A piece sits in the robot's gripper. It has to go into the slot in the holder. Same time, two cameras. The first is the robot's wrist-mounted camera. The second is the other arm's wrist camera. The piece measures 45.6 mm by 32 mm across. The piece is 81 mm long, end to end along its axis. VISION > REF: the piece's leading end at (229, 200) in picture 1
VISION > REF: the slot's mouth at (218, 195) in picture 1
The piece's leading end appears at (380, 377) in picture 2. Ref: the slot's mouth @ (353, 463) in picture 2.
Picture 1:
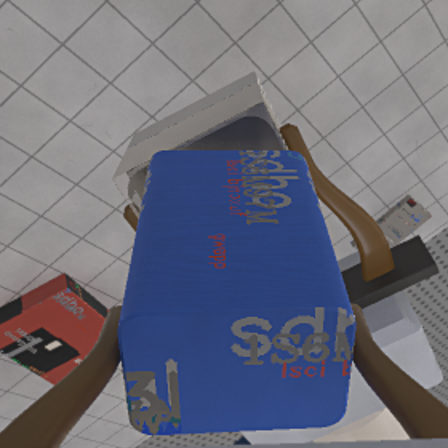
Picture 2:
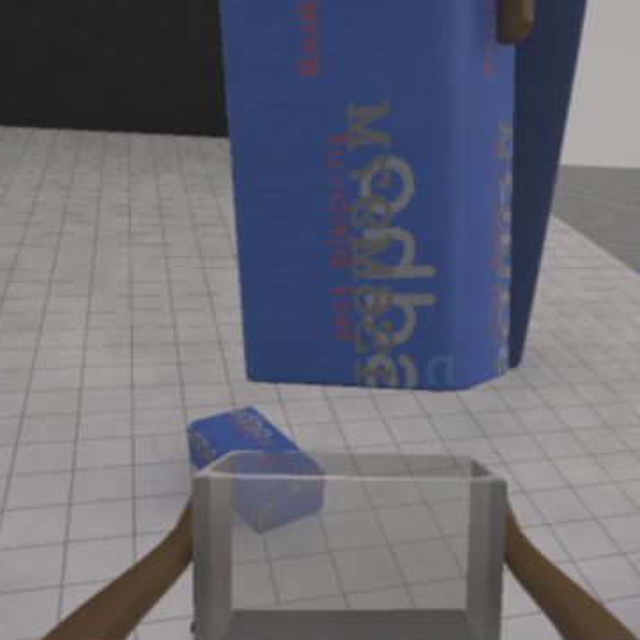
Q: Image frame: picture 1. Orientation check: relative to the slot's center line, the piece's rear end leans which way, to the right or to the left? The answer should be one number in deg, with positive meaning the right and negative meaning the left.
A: 1
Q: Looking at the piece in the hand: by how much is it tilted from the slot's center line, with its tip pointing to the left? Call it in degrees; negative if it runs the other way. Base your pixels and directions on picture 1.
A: 1
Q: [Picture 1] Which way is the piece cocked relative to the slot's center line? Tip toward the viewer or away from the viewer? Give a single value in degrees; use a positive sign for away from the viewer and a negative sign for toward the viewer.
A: -7
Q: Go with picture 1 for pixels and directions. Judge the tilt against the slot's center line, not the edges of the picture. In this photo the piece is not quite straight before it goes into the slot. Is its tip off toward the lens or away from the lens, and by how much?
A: Toward the lens, 7°
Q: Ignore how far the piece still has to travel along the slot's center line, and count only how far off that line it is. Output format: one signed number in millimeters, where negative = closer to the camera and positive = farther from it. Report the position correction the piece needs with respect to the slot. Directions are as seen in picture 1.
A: 4.1
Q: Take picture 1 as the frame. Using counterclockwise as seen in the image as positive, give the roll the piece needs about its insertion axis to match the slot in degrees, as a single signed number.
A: 28
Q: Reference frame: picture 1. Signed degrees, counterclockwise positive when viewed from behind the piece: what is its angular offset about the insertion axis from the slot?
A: -28
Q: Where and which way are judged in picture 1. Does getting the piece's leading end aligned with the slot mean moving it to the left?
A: yes
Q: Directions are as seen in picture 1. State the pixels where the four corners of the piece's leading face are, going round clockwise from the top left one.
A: (150, 151), (305, 151), (300, 244), (157, 246)
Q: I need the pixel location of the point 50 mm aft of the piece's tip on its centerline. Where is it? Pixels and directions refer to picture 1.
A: (234, 292)
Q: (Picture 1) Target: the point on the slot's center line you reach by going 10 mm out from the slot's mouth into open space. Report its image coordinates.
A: (218, 205)
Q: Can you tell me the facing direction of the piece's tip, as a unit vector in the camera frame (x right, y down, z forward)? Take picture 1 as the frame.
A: [-0.12, -0.56, 0.82]
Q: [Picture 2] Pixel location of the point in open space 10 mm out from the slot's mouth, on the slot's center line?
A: (353, 412)
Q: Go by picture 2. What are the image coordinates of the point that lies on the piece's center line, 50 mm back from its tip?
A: (373, 99)
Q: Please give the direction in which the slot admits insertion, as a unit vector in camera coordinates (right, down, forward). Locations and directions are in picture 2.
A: [-0.03, 0.99, 0.13]
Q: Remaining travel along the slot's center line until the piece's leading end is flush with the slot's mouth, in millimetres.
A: 17.1 mm
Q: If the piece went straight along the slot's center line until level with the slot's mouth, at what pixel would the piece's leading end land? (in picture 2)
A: (378, 462)
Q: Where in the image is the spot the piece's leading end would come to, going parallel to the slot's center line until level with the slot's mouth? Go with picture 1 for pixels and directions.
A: (228, 183)
